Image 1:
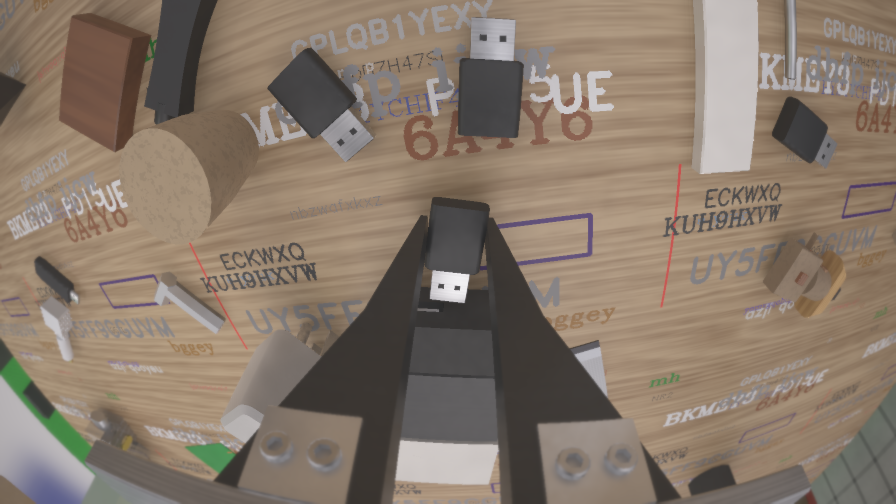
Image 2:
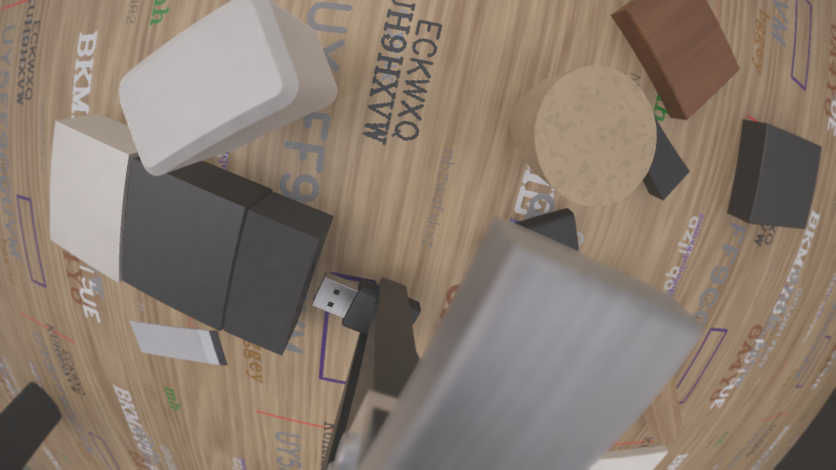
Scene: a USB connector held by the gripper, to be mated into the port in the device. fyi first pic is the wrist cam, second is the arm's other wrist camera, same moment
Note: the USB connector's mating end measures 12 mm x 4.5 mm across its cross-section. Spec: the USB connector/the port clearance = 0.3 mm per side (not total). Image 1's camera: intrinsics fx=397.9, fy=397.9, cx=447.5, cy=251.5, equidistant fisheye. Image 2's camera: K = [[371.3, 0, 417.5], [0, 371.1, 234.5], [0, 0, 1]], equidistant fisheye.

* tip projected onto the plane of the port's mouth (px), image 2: x=307, y=283
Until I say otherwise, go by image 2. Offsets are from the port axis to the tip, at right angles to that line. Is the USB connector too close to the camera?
No.
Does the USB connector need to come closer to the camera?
Yes.
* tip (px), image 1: x=447, y=297
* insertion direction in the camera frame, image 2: [-0.92, -0.37, -0.15]
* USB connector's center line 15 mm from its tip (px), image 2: x=359, y=305
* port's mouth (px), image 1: x=425, y=306
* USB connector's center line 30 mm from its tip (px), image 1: x=459, y=215
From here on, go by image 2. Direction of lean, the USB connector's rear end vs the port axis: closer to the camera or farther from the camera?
farther
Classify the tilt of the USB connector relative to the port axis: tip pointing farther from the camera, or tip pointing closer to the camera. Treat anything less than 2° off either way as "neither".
closer
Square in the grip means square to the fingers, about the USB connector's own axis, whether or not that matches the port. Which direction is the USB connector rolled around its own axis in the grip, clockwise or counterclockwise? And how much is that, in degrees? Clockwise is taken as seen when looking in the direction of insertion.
0°
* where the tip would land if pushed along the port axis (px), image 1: x=446, y=306
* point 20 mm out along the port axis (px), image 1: x=425, y=256
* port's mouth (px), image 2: x=313, y=265
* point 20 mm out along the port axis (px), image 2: x=371, y=288
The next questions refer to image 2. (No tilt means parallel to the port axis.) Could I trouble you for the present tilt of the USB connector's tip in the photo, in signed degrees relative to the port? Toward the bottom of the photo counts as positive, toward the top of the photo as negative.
-2°
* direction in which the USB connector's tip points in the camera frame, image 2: [-0.88, -0.41, -0.25]
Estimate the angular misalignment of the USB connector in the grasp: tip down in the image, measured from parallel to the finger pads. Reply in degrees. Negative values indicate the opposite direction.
-6
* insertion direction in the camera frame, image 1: [-0.04, 0.85, 0.52]
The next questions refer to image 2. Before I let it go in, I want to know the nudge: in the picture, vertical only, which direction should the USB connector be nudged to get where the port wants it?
Up
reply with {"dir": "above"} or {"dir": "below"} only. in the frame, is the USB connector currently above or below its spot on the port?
{"dir": "below"}
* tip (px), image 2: x=318, y=288
